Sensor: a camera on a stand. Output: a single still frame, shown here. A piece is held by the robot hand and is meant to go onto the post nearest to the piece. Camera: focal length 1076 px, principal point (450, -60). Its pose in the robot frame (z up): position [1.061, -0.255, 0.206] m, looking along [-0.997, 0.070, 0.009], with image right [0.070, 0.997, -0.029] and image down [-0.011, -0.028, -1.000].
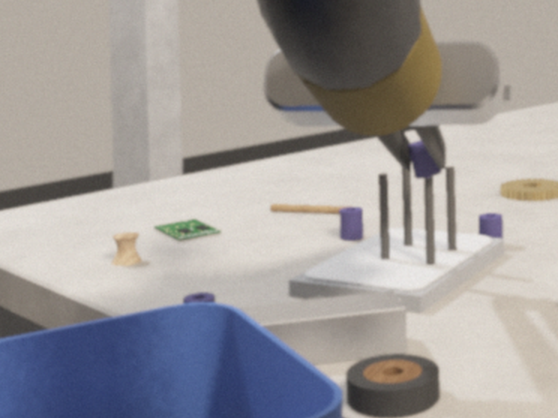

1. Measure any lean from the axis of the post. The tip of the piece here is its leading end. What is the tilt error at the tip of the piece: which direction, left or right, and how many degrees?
Right, 10.9°
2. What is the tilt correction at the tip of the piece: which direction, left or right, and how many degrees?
Left, 10.9°
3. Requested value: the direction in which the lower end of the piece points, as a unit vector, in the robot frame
[0.03, 0.19, -0.98]
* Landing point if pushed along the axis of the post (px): (428, 178)
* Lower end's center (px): (428, 175)
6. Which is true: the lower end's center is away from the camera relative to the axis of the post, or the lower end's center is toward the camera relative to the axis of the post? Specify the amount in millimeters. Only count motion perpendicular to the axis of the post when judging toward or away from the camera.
Can't tell exactly from this view: probably between 16.0 mm toward and 3.0 mm away. I'd look again from closer, or from another side.
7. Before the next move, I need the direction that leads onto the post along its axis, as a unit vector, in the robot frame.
[0.00, 0.00, -1.00]
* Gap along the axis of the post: 2.2 mm
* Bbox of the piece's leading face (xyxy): [414, 171, 441, 179]
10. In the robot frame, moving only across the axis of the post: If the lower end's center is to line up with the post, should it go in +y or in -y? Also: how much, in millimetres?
+y, 0.1 mm
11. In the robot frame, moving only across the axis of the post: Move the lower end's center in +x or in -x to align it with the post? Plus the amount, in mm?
Unclear from this view: probably between 14.0 mm -x and 5.0 mm +x. I'd look again from closer, or from another side.
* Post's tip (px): (428, 177)
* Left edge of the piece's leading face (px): (414, 178)
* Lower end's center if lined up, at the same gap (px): (428, 173)
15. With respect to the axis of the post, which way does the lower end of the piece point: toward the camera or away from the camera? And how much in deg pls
Toward, 1.4 degrees
